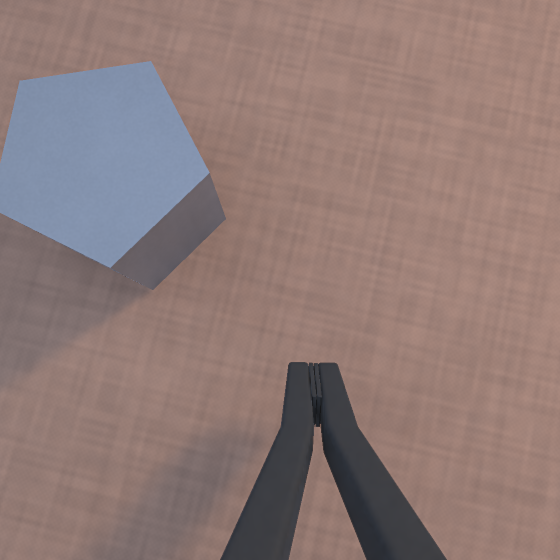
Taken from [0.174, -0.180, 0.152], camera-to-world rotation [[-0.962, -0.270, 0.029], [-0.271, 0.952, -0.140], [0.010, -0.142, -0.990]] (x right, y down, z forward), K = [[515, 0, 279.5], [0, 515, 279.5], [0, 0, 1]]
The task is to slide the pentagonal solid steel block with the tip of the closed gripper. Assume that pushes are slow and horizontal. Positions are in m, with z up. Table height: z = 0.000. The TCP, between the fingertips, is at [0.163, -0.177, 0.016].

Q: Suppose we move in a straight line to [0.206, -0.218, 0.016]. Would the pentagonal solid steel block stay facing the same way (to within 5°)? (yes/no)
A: no

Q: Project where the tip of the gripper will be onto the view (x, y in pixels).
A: [202, 189]

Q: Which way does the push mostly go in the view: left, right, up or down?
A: up

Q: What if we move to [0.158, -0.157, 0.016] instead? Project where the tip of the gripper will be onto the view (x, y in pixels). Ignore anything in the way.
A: [311, 458]

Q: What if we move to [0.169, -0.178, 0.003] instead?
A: [291, 368]

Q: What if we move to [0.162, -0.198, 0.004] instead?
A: [331, 305]
